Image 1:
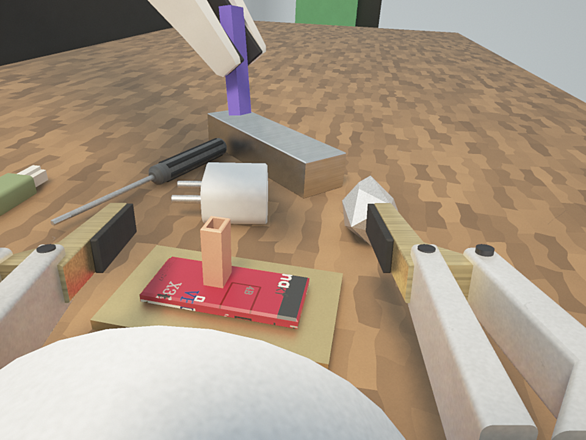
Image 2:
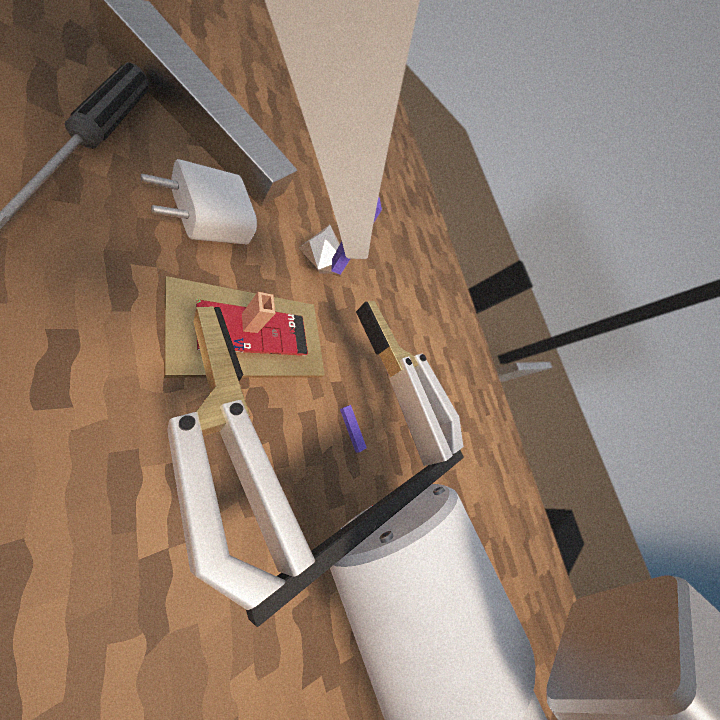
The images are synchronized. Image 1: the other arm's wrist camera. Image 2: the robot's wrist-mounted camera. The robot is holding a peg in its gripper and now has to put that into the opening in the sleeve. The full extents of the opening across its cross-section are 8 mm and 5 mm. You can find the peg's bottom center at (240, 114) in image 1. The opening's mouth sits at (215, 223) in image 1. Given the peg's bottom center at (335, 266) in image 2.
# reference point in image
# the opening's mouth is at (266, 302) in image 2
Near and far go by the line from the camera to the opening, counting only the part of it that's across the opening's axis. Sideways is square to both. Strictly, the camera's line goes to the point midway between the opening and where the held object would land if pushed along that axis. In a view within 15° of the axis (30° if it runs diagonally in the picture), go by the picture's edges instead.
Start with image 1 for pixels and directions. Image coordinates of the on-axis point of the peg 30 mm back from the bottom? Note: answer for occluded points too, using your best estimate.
(231, 11)

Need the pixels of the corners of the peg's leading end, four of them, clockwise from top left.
(228, 115), (240, 113), (251, 112), (240, 115)

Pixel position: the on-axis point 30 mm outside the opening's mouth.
(212, 148)

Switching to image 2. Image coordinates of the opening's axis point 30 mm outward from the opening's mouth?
(293, 269)

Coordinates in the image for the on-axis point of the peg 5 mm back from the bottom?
(341, 258)

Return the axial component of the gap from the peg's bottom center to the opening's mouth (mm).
44.6 mm

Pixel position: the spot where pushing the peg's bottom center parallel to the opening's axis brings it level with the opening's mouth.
(289, 313)

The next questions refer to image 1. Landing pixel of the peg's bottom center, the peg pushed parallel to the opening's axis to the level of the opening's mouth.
(241, 233)

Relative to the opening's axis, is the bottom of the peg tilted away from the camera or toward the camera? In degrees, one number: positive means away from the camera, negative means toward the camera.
-10

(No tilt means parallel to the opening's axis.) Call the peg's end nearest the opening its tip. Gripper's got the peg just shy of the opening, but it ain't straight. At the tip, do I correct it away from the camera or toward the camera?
Away

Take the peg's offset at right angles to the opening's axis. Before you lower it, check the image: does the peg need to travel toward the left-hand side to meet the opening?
Yes

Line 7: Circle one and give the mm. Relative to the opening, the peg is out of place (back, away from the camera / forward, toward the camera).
Forward, toward the camera, 8.2 mm

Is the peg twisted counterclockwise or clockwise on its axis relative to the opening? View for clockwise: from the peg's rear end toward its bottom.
clockwise

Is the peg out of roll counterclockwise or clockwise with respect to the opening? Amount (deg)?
clockwise, 13°

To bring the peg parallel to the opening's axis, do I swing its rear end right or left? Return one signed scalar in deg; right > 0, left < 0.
4

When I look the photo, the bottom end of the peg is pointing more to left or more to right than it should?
right
